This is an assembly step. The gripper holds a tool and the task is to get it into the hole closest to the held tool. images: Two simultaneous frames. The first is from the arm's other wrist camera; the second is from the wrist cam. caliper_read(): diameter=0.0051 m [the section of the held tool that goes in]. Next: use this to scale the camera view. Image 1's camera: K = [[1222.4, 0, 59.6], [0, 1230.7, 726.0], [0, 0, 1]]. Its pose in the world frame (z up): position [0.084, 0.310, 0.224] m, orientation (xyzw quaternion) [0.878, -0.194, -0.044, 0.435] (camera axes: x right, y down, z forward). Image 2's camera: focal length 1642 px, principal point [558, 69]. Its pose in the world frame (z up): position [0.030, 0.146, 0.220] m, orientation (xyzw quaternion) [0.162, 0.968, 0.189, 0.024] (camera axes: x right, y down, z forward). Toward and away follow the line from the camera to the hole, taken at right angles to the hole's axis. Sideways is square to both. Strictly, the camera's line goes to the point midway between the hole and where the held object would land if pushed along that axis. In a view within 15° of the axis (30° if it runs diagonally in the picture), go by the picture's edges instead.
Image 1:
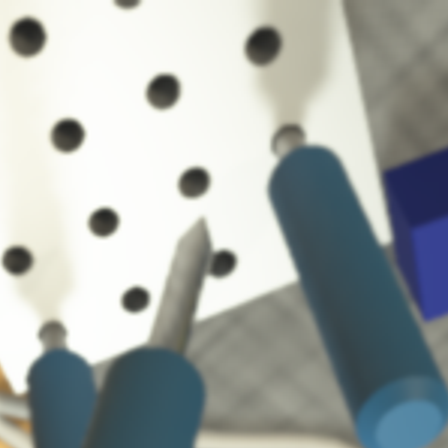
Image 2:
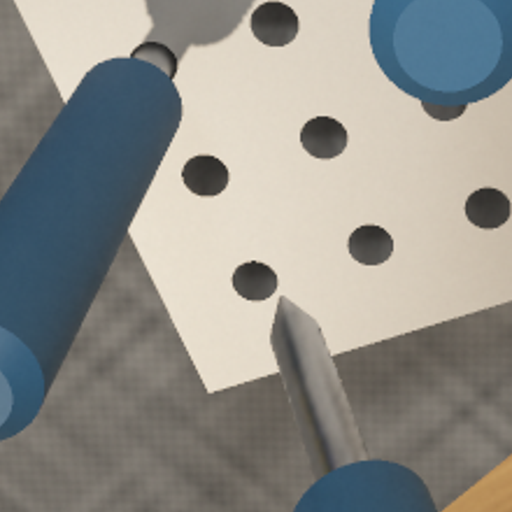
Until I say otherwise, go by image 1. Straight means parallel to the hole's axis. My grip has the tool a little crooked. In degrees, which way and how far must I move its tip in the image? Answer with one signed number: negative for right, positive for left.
16.8°
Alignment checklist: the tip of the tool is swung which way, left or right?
right
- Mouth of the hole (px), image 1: [163, 91]
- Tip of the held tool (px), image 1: [203, 216]
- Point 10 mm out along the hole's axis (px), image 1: [173, 123]
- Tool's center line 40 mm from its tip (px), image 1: [151, 402]
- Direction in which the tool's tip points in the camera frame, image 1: [0.22, -0.77, 0.60]
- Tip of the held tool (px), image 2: [282, 298]
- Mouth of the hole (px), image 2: [323, 137]
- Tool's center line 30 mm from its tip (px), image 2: [342, 467]
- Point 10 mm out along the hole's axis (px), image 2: [313, 172]
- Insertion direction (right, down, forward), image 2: [-0.01, -0.37, 0.93]
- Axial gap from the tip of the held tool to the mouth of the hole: 38 mm
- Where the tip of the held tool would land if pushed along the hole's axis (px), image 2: [325, 144]
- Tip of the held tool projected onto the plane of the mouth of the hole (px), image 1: [162, 85]
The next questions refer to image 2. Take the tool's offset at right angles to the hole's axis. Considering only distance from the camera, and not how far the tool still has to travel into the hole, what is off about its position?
It is too far from the camera
